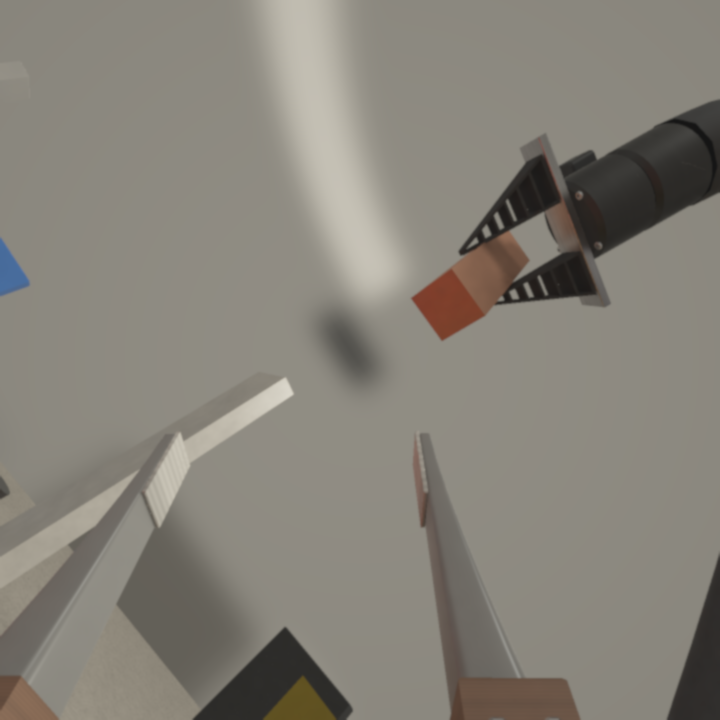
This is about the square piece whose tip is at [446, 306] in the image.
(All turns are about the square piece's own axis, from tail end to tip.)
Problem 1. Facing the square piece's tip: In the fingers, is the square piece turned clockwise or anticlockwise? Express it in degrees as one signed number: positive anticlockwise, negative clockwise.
12
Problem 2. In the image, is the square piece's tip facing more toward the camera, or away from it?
Toward
